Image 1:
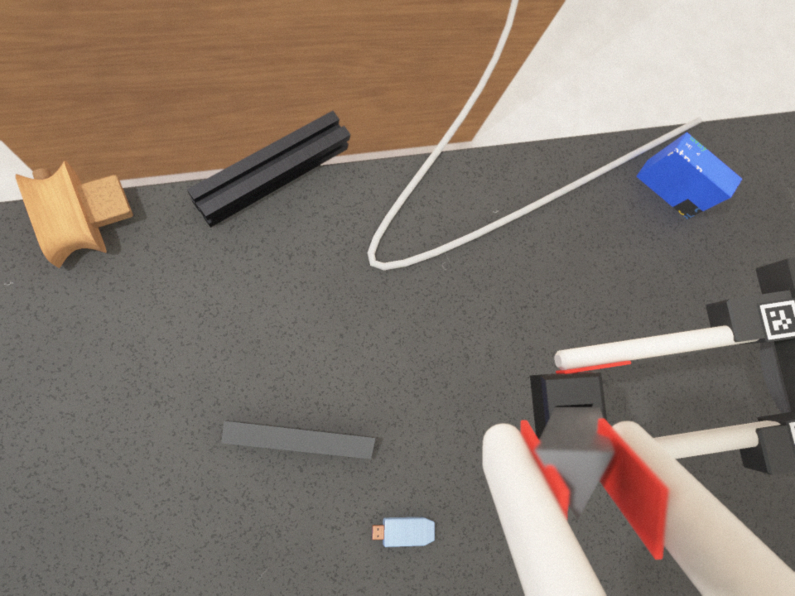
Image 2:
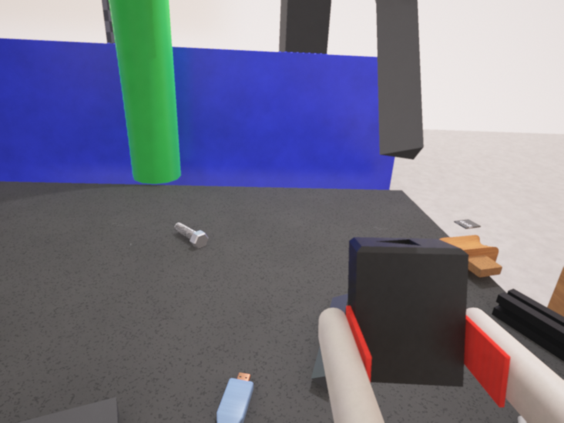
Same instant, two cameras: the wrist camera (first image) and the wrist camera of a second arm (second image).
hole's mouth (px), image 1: (575, 415)
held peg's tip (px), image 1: (578, 419)
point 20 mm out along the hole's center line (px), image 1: (586, 420)
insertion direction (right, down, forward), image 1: [0.13, 0.13, 0.98]
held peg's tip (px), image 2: (405, 154)
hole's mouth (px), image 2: (401, 241)
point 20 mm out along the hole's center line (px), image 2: (403, 179)
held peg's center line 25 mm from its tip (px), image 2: (402, 82)
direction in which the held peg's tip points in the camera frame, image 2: [-0.01, 0.99, -0.14]
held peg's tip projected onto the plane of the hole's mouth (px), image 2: (402, 240)
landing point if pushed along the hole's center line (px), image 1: (563, 412)
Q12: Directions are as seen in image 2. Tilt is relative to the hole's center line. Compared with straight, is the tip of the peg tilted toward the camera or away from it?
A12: The tip is tilted 11° toward the camera.
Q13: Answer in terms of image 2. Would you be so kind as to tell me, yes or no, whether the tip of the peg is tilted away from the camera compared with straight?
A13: No
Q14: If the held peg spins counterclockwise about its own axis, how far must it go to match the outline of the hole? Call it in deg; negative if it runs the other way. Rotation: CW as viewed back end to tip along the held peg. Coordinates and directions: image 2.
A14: 3
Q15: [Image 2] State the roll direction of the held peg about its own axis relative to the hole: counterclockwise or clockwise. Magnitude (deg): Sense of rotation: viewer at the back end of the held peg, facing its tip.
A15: 3° clockwise
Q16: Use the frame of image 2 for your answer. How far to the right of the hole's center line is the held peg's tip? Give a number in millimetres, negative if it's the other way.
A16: 0.4
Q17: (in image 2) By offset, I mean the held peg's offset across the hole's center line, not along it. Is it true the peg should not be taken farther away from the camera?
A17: Yes
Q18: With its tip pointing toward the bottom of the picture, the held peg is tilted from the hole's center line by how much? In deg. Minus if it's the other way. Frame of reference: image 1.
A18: -2
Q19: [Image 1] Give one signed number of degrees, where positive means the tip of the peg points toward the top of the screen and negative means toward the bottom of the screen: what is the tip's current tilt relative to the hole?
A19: 2
